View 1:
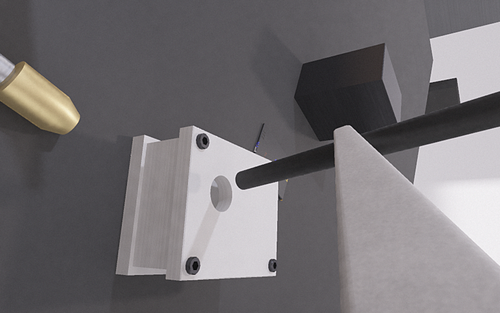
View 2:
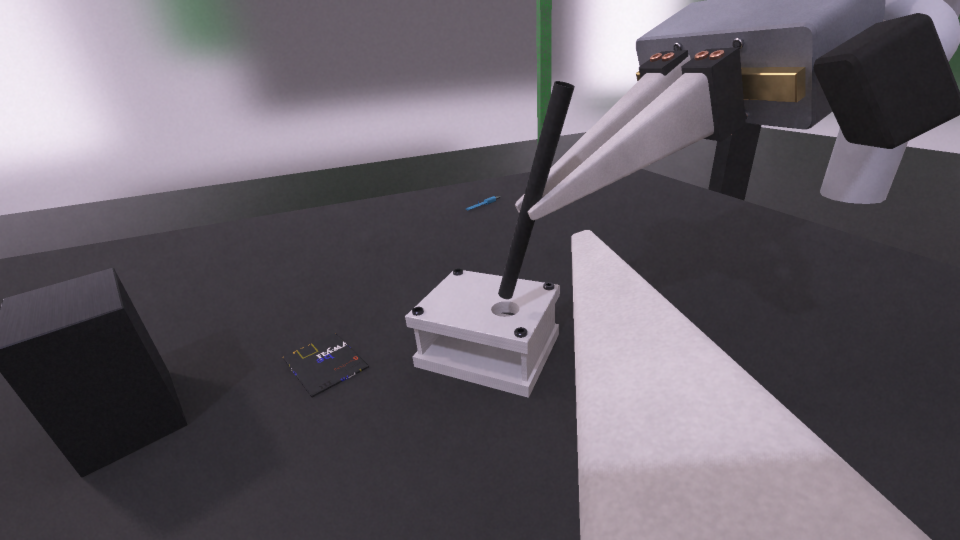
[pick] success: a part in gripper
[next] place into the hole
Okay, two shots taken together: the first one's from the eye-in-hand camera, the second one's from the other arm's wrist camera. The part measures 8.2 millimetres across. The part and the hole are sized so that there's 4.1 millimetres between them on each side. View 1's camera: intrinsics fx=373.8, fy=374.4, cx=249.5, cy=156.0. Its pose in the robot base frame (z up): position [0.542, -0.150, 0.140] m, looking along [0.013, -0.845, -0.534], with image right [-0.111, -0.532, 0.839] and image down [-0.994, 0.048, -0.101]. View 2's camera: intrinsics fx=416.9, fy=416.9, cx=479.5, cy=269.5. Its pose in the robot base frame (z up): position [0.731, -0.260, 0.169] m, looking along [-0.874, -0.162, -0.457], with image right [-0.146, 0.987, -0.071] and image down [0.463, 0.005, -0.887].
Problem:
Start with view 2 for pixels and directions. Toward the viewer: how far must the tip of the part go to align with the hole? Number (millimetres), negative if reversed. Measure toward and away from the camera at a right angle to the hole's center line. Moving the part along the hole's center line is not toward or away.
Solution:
-5.3
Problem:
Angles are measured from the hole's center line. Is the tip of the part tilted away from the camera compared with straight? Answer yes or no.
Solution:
yes
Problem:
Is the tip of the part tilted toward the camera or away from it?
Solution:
away
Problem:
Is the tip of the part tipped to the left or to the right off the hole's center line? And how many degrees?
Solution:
14.2° left
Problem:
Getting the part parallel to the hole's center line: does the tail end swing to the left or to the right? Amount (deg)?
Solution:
14.2° left
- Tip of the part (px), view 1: [242, 180]
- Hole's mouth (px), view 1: [221, 193]
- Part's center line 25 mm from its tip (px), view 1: [284, 169]
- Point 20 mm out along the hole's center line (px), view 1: [259, 191]
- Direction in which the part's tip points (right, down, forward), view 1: [-0.64, 0.22, 0.73]
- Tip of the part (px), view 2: [505, 294]
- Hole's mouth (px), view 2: [505, 308]
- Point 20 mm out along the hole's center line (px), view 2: [503, 278]
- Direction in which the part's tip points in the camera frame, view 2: [-0.17, 0.78, 0.60]
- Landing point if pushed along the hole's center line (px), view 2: [506, 313]
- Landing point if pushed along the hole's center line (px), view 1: [219, 182]
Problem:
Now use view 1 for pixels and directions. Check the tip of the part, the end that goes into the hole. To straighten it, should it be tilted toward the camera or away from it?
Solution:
Toward the camera
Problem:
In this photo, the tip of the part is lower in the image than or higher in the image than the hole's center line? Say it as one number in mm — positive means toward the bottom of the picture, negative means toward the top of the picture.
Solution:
-5.1
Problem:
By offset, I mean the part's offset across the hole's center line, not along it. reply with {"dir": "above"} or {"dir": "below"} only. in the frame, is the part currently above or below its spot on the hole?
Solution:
{"dir": "above"}
